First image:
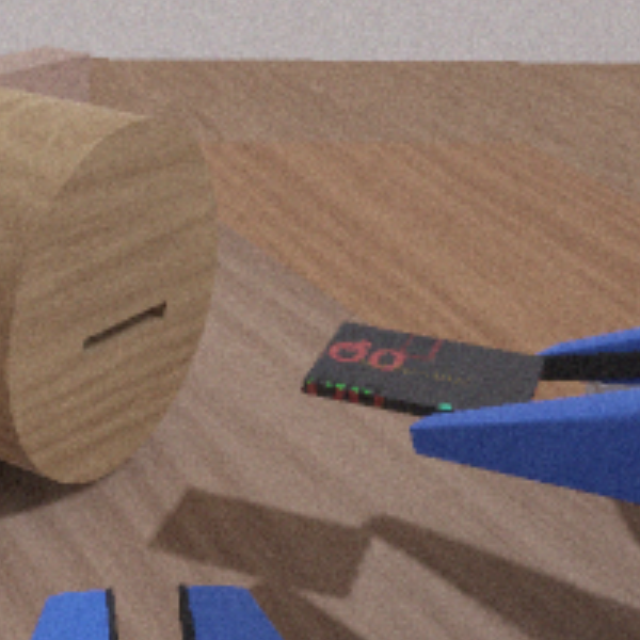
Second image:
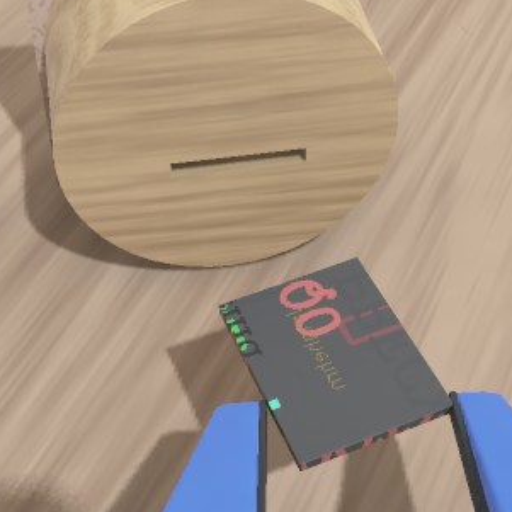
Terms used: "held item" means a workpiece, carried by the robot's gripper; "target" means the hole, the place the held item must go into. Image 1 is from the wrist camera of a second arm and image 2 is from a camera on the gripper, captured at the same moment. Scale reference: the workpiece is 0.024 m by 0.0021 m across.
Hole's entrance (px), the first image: [125, 329]
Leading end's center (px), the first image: [322, 355]
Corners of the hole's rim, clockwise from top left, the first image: [84, 339], [166, 300], [164, 319], [82, 359]
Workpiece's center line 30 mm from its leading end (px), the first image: [519, 393]
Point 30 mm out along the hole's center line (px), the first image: [281, 375]
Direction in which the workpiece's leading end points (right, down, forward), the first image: [-0.90, -0.20, 0.39]
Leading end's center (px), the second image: [288, 284]
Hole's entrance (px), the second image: [238, 163]
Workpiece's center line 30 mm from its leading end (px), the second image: [372, 427]
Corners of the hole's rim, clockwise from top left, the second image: [170, 163], [306, 148], [305, 162], [171, 178]
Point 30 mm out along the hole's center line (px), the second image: [269, 279]
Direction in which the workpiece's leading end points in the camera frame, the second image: [-0.37, -0.67, 0.65]
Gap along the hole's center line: 35.5 mm
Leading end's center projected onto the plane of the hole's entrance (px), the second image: [249, 143]
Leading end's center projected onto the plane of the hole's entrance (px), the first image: [134, 301]

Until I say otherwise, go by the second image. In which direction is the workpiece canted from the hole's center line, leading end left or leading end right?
Left

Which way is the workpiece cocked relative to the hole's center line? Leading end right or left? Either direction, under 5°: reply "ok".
Left

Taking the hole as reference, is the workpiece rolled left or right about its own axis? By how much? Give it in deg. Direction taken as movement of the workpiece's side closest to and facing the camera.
Left, 4°

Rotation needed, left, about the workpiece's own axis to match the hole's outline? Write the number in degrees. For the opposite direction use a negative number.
-4

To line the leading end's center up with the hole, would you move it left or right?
Left

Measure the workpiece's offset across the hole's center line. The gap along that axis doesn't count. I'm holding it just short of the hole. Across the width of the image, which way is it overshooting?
To the right.

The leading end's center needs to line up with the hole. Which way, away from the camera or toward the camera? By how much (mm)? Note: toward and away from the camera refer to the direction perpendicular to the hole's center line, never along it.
Away, 3.9 mm

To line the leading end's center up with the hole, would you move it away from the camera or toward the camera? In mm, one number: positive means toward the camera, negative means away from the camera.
-3.9

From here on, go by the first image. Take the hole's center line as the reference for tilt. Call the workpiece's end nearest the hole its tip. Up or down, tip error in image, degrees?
Down 5°

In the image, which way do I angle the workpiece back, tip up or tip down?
Tip up
